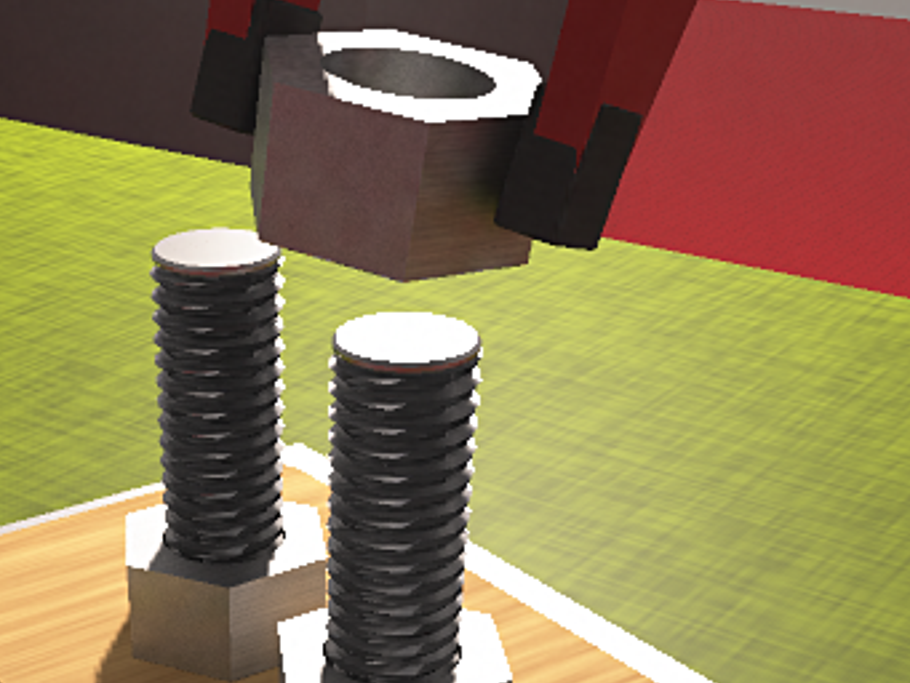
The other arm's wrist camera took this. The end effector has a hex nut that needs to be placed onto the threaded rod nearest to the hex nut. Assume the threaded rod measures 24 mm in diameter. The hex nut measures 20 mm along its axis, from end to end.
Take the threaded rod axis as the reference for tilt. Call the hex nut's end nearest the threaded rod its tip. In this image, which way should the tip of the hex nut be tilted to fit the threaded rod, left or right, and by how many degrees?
Right, 7 degrees
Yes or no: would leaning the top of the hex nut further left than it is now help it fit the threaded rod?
yes
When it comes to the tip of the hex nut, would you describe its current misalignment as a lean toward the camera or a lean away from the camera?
Away
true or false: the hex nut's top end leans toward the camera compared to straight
true
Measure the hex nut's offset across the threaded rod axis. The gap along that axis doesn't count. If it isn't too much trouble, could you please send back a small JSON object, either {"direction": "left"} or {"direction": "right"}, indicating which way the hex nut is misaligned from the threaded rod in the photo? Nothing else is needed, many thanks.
{"direction": "left"}
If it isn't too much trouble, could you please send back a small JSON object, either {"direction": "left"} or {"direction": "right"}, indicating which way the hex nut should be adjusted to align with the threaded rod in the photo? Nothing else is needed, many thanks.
{"direction": "right"}
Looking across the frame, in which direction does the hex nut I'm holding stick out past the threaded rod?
To the left.
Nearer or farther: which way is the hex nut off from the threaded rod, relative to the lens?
Nearer
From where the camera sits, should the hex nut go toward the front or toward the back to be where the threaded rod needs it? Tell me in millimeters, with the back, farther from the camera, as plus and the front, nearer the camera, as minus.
+3.6 mm
